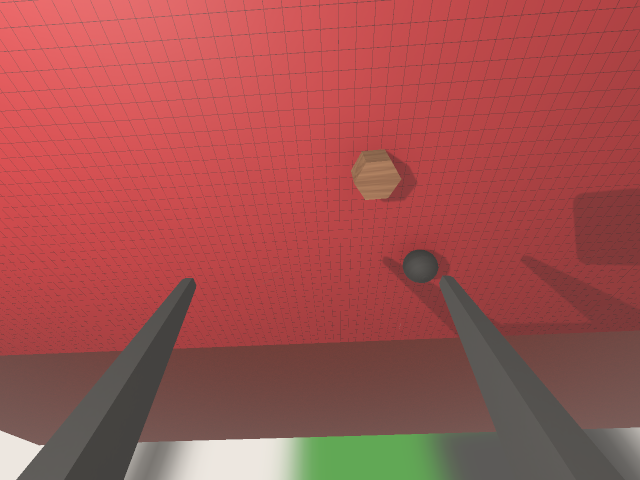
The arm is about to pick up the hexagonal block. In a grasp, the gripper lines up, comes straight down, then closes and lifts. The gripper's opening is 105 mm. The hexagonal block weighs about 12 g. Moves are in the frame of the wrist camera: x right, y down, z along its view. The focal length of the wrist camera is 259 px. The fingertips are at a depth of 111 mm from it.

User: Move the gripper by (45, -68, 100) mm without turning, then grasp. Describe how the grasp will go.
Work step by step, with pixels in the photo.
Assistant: Open fingertips: (310, 177) and (439, 176)
Their height above the table: 11 mm
Way in: clear.
The fingers overlap it by 12 mm from their tips.
Width at the pads: 35 mm
Once gripped, the pads press on it head-on.
Weight: about 12 g
Center of mass: (374, 174), 2 mm horizontally from the middle of where it's gripped
The pads can hold that.
Answer: It's held firmly, and lifts cleanly.

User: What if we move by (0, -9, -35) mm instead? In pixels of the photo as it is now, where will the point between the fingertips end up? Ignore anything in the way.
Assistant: (317, 269)

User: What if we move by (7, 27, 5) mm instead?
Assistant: (333, 340)

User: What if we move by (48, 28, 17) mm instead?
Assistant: (415, 331)

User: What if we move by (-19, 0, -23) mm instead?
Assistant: (261, 291)

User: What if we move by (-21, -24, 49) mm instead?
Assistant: (285, 229)

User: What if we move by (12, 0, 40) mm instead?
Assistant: (339, 269)

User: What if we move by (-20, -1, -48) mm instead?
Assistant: (234, 308)

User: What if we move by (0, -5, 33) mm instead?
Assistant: (318, 261)
